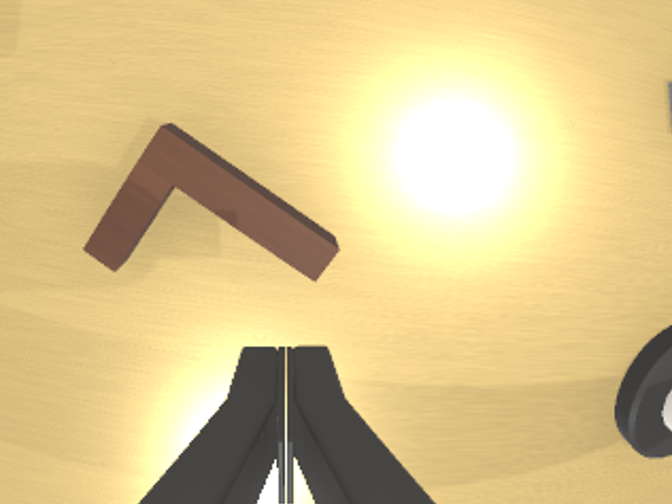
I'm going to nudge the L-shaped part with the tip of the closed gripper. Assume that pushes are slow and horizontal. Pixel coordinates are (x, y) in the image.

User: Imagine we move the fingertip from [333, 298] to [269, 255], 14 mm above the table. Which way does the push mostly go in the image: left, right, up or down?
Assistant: left

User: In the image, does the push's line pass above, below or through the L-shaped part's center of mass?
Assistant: Through it

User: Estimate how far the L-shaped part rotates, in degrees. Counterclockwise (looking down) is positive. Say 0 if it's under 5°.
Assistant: 0
